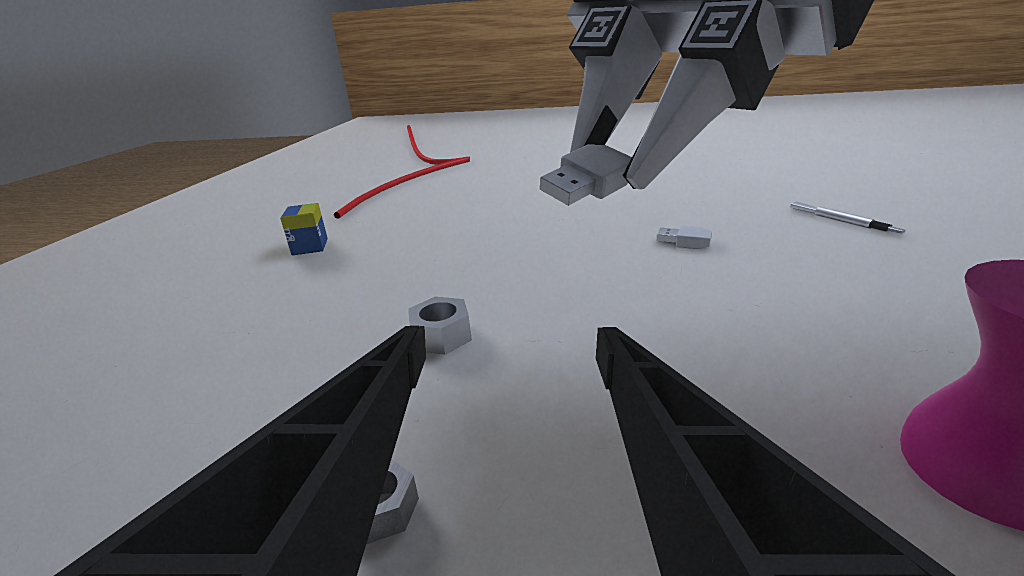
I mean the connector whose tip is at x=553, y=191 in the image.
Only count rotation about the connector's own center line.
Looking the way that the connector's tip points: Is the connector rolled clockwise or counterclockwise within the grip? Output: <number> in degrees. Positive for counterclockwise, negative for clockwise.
13
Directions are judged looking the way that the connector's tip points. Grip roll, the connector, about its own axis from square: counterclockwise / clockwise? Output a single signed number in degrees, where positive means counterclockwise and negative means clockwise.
13
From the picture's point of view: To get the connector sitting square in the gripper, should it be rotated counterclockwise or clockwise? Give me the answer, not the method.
Counterclockwise
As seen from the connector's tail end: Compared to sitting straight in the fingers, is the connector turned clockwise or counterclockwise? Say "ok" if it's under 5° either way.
Counterclockwise
